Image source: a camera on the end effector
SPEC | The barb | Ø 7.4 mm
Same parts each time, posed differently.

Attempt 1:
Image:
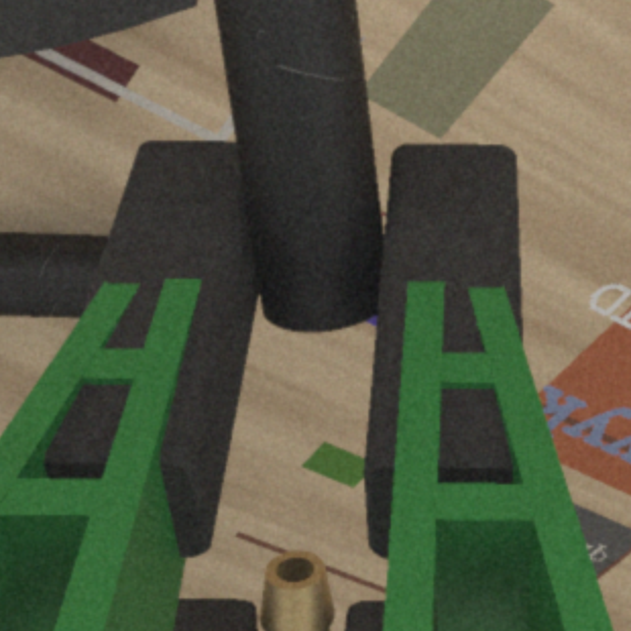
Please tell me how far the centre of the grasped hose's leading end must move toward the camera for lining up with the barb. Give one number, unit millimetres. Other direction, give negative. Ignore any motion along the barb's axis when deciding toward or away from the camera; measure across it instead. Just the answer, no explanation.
-0.8
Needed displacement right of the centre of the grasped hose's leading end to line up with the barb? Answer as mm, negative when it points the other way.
-4.0
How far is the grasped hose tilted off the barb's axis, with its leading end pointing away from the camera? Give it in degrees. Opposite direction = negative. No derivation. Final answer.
-4
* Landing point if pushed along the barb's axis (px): [337, 571]
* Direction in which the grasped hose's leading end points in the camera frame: [0.09, 0.94, 0.34]

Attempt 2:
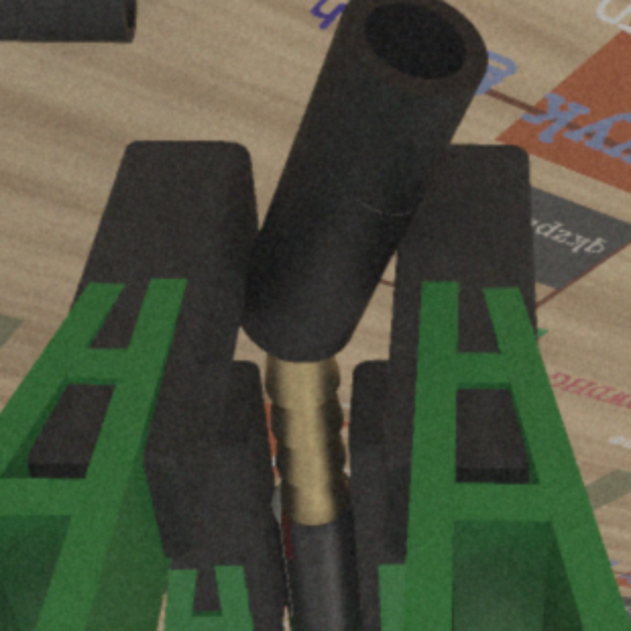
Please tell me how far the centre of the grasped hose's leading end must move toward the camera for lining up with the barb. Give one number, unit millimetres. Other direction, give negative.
0.0
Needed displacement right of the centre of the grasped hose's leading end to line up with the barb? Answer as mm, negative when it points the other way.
0.0
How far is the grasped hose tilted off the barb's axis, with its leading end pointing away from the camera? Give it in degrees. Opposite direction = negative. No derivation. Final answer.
12
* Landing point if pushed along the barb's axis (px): [298, 340]
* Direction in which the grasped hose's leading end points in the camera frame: [-0.34, 0.62, 0.70]

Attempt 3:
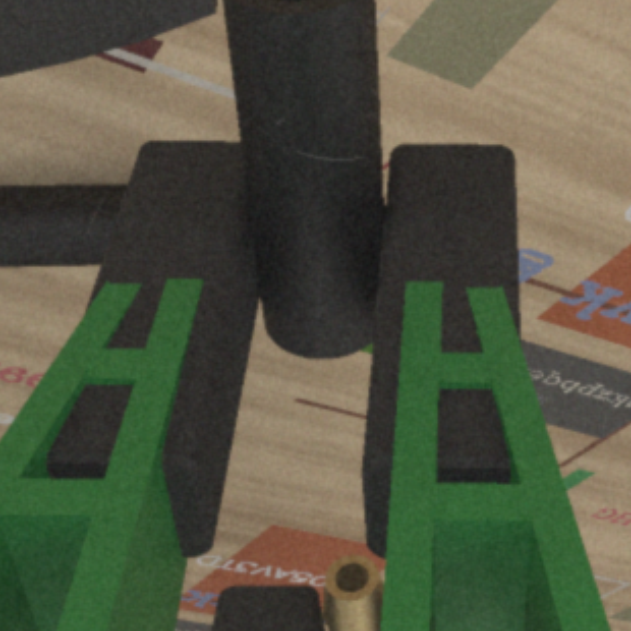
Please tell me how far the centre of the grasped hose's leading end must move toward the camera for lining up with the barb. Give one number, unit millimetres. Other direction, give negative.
2.7
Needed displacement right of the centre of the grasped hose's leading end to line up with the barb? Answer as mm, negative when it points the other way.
-1.2
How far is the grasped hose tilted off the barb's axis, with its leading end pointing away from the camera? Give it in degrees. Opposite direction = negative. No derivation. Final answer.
2
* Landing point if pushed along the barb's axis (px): [360, 554]
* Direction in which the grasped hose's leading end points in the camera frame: [-0.01, 0.77, 0.64]

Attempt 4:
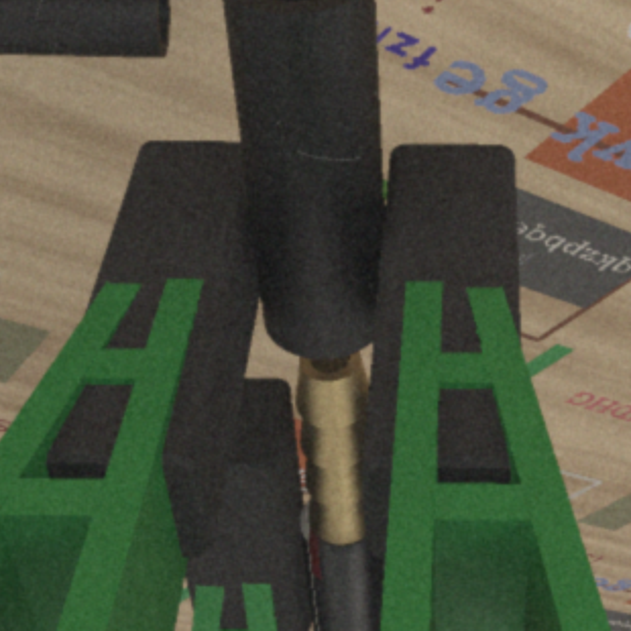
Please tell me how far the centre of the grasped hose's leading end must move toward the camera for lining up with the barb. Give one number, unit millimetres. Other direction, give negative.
0.0
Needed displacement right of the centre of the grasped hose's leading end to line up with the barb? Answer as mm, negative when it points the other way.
0.0
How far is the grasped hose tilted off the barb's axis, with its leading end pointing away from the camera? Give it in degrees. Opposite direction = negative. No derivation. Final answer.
0
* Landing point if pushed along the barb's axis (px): [330, 358]
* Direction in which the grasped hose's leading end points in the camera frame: [-0.01, 0.77, 0.64]

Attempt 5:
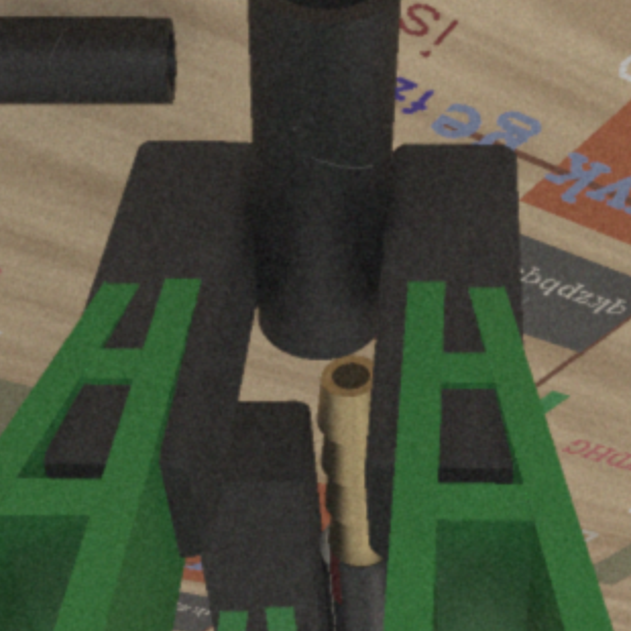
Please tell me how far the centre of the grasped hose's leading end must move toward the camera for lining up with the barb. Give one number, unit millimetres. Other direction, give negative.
-1.4
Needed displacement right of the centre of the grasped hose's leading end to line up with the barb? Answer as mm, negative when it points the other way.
2.4
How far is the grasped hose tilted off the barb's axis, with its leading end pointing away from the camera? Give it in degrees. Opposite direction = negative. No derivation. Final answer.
5
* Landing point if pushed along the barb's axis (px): [326, 388]
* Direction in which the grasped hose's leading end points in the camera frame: [-0.08, 0.76, 0.65]

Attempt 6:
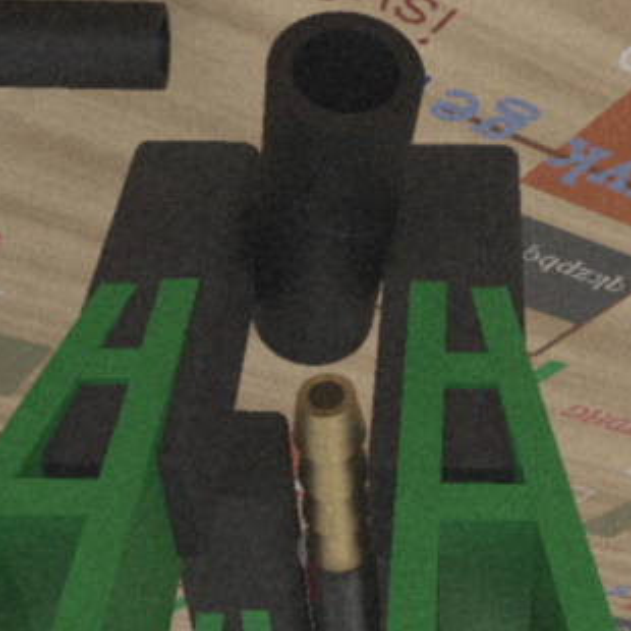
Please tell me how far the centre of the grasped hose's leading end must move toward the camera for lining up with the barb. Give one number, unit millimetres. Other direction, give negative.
2.2
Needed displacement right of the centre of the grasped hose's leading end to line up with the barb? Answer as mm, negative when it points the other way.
0.5
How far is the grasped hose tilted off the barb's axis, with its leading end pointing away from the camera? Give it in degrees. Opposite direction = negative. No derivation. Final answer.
17
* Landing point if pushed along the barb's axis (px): [319, 378]
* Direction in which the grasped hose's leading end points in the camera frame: [-0.17, 0.56, 0.81]

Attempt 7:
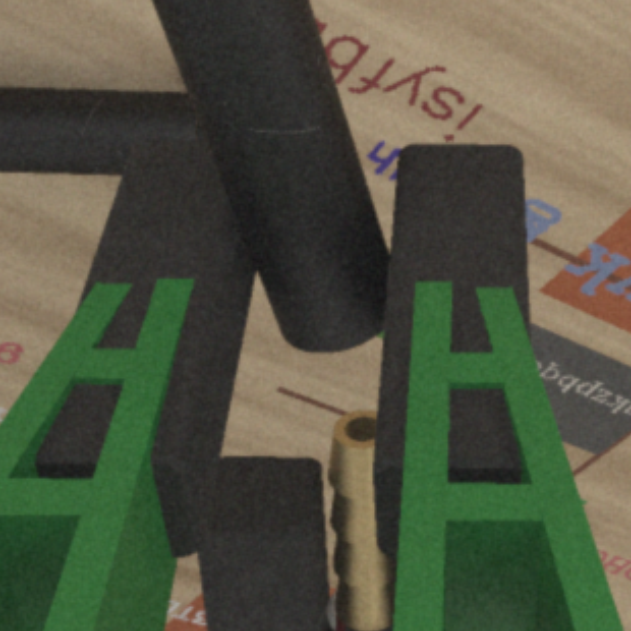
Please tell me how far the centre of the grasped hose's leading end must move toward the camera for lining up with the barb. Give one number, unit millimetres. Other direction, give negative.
-1.4
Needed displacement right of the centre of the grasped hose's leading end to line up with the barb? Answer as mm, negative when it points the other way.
1.5
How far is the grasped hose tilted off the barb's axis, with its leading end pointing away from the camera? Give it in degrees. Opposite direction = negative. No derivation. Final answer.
3
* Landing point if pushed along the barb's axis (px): [347, 439]
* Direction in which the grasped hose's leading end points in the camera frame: [0.21, 0.81, 0.55]

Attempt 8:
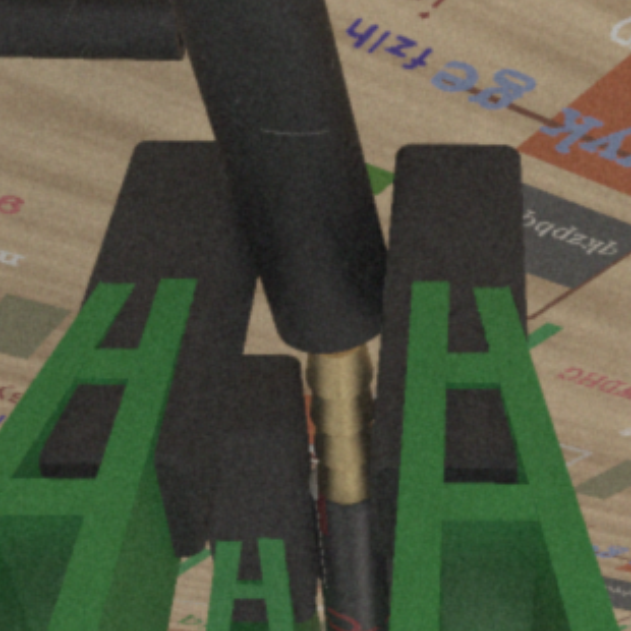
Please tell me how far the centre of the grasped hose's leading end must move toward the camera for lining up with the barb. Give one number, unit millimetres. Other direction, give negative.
-12.2
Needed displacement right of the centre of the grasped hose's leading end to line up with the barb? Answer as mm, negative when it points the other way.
-0.3
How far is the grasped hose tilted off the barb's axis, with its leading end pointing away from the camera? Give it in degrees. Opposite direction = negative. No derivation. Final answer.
-8
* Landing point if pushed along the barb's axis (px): [347, 428]
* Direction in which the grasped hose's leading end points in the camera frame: [0.16, 0.82, 0.55]
